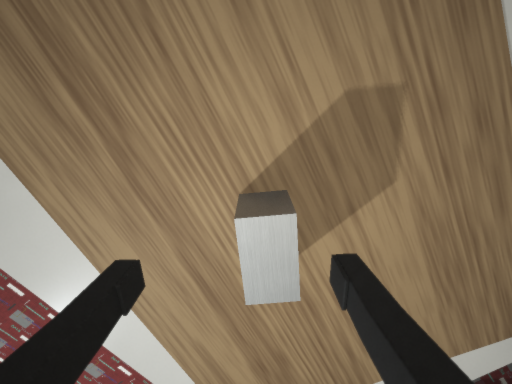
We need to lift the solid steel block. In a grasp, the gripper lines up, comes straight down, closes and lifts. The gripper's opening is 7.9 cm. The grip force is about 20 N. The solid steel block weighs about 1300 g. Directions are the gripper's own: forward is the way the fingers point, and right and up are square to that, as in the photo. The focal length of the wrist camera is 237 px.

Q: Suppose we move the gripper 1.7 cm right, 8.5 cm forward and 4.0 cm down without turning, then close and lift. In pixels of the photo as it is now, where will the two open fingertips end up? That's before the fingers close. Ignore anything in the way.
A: (219, 247) and (316, 245)

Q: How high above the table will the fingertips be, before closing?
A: 3.0 cm

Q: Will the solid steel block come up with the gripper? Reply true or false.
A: true
